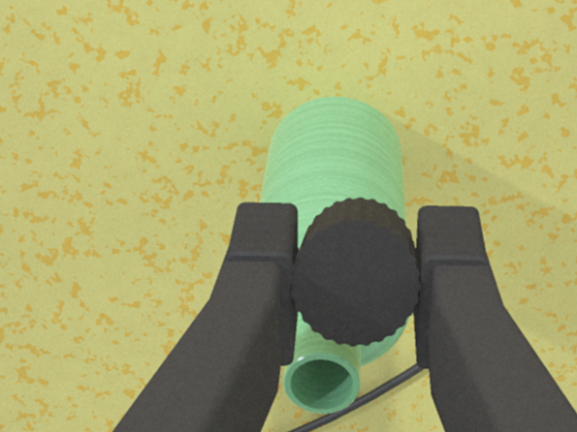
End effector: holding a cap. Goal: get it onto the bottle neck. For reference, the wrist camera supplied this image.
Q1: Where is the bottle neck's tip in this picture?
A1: (321, 384)

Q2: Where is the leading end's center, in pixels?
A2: (358, 253)

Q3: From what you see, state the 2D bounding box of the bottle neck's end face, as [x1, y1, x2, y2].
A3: [283, 353, 360, 414]

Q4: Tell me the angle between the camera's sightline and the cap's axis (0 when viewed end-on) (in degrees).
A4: 11

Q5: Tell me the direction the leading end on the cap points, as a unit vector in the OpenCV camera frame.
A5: [0.04, -0.15, 0.99]

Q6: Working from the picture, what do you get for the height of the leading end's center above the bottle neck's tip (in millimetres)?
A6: 4.8

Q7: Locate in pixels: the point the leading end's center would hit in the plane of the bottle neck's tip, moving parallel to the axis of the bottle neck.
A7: (358, 238)

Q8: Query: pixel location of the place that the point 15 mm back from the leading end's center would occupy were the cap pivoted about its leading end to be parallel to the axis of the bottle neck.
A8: (357, 301)

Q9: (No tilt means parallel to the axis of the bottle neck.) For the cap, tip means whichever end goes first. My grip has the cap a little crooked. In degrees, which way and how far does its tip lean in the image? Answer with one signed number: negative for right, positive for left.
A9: -2°

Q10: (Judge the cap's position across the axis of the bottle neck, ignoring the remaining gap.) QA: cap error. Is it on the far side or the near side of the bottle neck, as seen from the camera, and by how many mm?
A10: Near side, 33.5 mm

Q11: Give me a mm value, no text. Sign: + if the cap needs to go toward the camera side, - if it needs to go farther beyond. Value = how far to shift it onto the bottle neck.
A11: -33.5

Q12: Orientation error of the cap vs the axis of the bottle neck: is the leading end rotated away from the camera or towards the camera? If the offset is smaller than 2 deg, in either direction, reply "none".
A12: away

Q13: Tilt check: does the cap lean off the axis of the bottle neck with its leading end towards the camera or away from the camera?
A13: away
